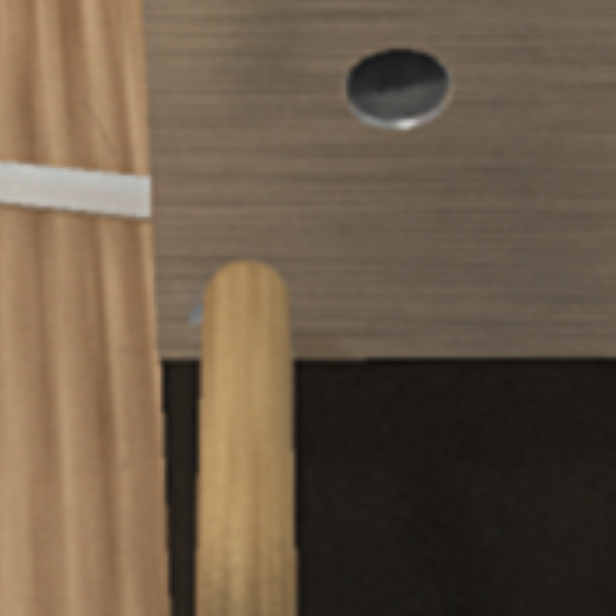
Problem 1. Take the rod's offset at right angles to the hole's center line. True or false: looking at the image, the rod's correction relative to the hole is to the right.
True

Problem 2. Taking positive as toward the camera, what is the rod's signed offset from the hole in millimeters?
-8.0 mm

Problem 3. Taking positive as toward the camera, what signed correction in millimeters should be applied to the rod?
+8.0 mm
